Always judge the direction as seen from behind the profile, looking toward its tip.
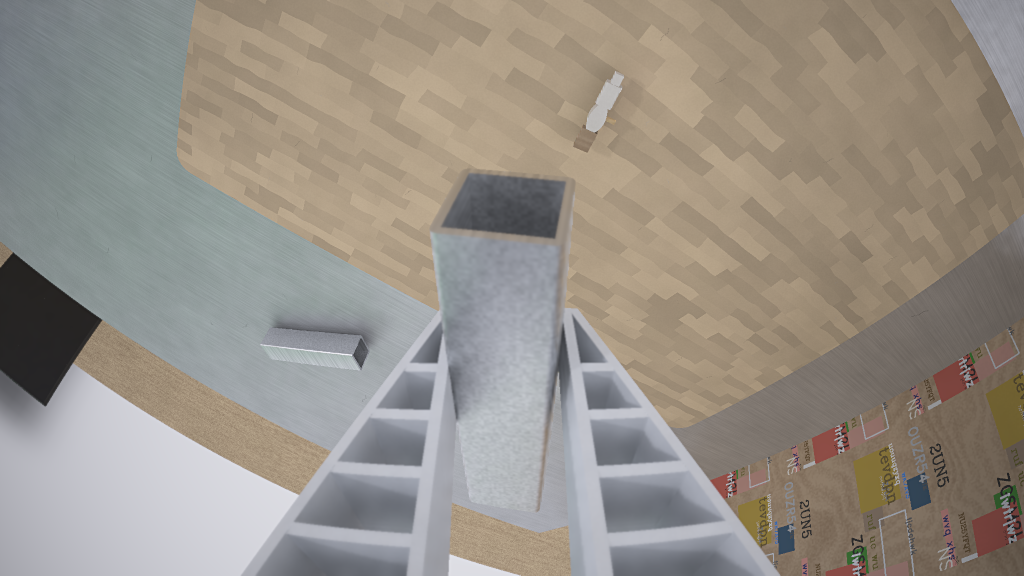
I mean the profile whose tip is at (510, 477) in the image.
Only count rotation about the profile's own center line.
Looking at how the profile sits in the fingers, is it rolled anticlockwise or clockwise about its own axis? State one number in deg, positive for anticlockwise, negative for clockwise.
-11
